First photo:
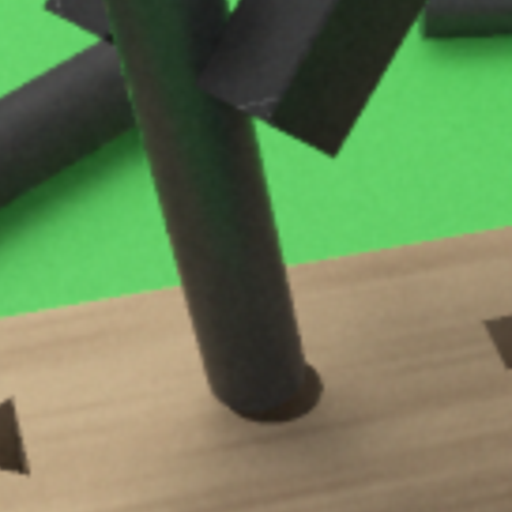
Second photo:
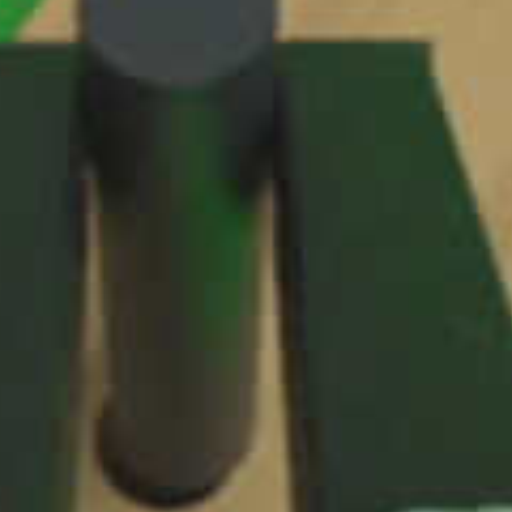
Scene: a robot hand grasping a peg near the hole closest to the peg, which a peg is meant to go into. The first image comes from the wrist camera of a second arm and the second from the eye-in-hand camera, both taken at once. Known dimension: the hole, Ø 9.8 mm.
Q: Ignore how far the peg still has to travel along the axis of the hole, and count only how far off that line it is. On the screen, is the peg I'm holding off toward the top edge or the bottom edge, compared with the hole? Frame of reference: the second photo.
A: top
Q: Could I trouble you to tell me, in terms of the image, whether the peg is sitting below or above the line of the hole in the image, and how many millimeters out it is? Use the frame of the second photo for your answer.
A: Above, 1 mm
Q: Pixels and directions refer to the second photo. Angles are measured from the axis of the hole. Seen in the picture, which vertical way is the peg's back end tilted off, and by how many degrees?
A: Up, 11°
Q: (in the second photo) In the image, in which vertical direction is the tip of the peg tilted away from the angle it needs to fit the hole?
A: Down
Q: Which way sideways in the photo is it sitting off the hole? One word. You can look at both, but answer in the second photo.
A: right
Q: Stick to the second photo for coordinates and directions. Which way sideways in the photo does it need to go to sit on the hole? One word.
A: left
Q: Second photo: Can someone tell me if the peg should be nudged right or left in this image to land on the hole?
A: It should be nudged left.
